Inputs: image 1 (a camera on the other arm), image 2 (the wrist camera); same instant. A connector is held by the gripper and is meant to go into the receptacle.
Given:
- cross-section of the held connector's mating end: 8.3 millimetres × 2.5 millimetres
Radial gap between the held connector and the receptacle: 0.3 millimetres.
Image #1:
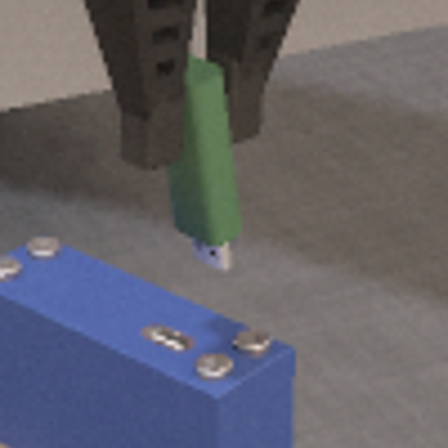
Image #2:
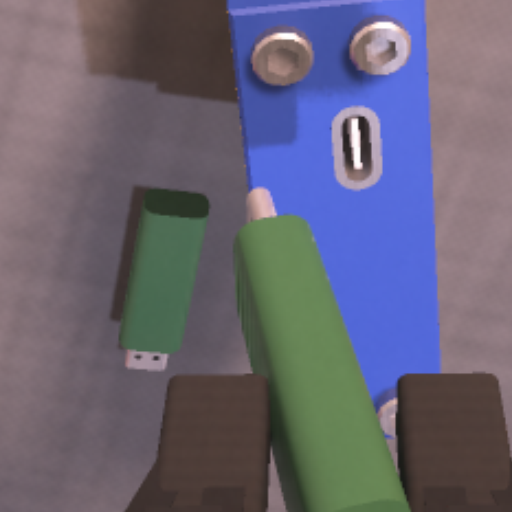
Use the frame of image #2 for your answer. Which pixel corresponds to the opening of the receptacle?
(357, 148)
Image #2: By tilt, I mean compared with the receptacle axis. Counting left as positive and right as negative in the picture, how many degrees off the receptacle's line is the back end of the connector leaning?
-9°
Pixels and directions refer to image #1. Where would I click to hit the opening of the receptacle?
(168, 337)
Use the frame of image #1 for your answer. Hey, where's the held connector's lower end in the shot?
(213, 261)
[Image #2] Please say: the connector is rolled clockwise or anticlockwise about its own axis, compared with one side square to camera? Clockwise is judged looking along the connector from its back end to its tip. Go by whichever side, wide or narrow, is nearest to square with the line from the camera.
Clockwise
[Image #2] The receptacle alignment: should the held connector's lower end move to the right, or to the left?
Right
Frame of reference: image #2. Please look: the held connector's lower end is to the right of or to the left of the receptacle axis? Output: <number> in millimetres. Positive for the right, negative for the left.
-11
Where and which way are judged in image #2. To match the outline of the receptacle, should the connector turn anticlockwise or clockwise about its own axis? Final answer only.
Anticlockwise
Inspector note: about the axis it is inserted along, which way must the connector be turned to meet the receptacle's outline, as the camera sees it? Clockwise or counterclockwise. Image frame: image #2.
counterclockwise
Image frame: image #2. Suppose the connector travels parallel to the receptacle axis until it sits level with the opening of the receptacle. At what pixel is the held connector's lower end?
(255, 154)
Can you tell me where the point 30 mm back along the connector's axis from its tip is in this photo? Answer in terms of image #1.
(193, 119)
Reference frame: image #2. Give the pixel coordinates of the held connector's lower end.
(258, 219)
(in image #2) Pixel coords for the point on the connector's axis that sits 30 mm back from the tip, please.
(329, 455)
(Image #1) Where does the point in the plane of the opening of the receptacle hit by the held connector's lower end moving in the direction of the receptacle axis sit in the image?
(213, 314)
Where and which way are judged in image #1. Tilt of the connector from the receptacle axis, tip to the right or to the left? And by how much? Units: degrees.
Right, 6°
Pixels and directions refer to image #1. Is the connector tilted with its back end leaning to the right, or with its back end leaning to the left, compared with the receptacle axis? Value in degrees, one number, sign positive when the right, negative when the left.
-6
